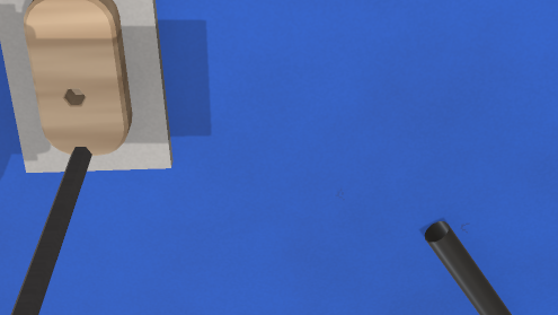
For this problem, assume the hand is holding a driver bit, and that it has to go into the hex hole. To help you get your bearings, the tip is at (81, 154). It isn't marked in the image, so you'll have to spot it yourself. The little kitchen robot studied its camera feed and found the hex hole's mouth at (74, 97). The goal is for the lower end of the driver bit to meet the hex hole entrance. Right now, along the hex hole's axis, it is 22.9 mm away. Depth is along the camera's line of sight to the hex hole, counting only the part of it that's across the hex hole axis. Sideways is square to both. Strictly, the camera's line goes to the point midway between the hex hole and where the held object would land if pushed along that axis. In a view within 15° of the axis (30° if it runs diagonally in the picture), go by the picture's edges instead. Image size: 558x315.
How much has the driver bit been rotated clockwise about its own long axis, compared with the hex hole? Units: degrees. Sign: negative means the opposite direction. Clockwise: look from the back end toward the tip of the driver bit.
1.8

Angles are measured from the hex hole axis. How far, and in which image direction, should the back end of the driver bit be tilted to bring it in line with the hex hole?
1.5° to the left

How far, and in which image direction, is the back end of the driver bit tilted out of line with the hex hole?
1.5° to the right

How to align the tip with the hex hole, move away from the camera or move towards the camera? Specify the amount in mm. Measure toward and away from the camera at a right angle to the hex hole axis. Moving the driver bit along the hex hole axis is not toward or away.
away, 4.1 mm

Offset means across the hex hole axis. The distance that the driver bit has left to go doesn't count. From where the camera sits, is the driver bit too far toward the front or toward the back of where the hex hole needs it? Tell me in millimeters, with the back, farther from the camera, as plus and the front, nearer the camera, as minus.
-4.1 mm

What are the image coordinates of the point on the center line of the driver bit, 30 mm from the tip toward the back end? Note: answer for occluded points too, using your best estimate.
(41, 268)

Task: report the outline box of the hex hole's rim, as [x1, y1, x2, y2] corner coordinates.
[64, 89, 84, 105]

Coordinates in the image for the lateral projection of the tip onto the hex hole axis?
(44, 160)

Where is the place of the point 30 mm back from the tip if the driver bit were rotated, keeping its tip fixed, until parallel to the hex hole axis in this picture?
(35, 267)

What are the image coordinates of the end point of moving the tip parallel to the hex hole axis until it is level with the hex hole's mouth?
(107, 91)
